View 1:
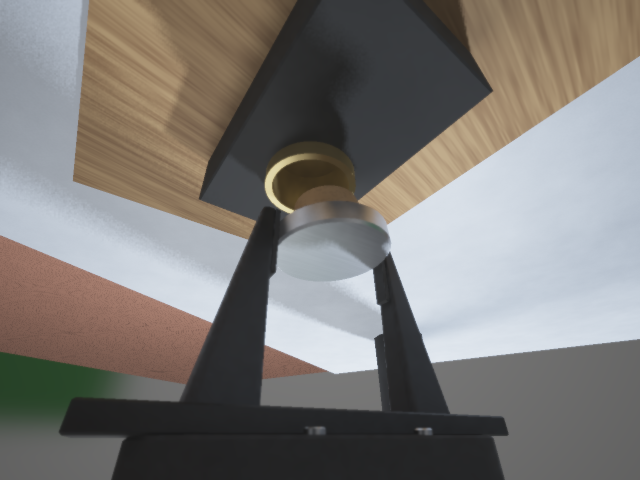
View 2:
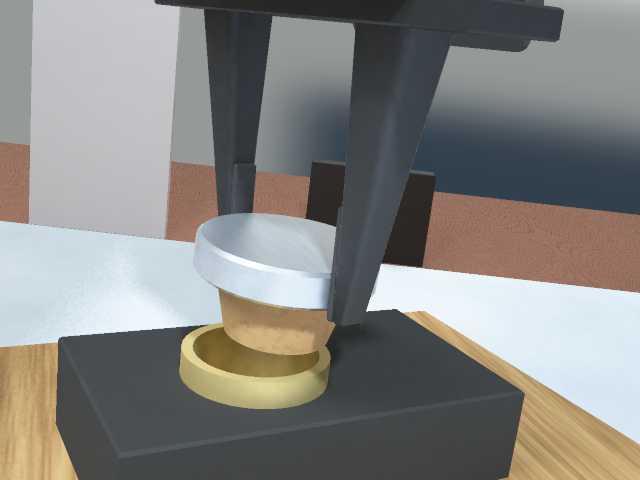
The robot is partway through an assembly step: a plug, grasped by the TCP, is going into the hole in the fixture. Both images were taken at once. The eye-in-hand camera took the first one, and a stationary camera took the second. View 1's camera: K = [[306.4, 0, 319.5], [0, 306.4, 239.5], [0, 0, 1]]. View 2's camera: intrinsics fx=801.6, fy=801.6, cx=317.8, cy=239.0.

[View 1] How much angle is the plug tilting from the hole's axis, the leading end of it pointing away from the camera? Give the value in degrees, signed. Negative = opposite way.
0
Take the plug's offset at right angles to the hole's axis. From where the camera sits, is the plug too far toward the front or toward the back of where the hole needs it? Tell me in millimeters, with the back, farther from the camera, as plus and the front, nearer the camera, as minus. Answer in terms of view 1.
+3.2 mm
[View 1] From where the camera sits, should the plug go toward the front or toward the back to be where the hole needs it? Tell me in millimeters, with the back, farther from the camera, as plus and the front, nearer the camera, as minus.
-3.2 mm
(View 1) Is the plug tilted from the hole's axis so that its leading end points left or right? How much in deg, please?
3° left
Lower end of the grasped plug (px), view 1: (326, 207)
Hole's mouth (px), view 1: (310, 188)
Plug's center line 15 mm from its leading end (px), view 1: (329, 235)
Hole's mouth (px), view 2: (256, 349)
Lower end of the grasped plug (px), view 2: (275, 331)
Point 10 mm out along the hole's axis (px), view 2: (260, 314)
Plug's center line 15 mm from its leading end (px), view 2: (284, 277)
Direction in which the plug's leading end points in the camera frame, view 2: [-0.16, 0.94, 0.29]
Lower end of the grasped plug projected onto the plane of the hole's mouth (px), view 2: (272, 359)
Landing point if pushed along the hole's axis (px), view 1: (325, 193)
